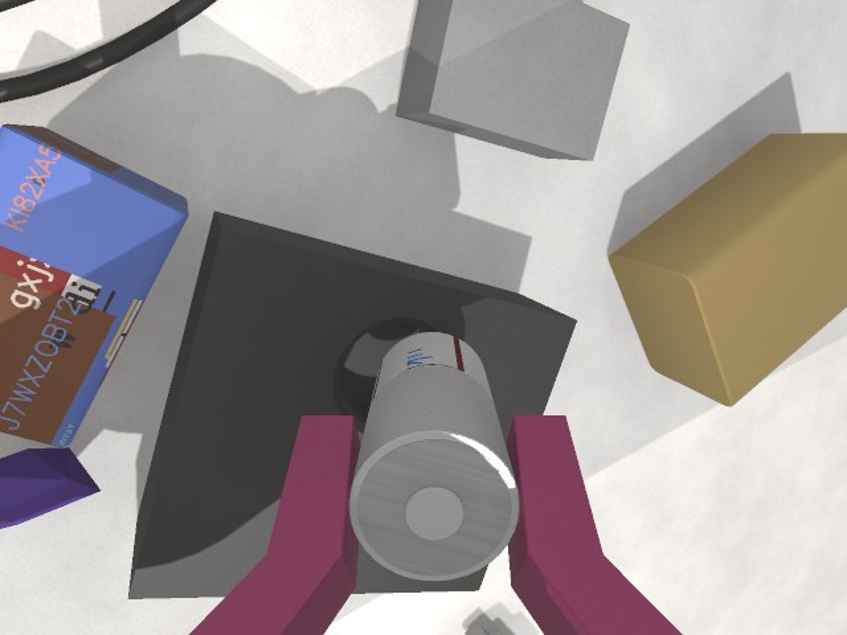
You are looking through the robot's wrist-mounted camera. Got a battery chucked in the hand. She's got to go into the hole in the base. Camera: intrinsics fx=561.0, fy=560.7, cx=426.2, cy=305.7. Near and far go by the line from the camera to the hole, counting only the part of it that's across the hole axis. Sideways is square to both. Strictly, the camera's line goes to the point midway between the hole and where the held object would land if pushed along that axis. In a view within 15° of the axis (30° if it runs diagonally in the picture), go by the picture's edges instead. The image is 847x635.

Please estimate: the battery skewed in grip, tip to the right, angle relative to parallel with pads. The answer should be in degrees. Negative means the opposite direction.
0
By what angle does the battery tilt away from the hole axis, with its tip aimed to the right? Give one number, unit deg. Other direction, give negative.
16
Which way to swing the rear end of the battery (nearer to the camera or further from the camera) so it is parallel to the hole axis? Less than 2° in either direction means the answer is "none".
further
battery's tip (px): (431, 383)
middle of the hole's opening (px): (395, 378)
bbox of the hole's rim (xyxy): [341, 325, 446, 430]
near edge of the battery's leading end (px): (398, 342)
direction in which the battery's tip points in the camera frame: [0.00, -0.25, 0.97]
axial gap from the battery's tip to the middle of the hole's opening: 9.6 mm
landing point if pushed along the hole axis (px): (416, 369)
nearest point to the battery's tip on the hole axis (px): (409, 394)
